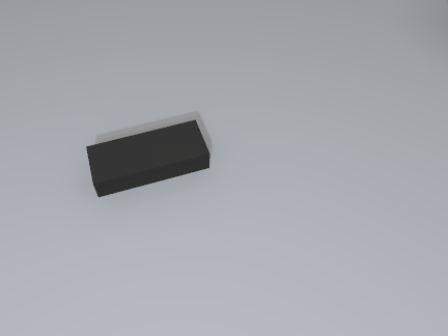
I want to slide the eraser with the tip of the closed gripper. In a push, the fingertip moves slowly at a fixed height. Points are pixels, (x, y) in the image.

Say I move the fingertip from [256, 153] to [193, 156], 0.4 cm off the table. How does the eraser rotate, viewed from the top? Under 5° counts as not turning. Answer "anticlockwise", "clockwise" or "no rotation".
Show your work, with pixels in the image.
In the image, it goes mostly left.
The center of mass is at [148, 157].
The push's line passes through the center of mass.
Pushing left, through the center of mass, slides it with almost no turn.
Answer: no rotation
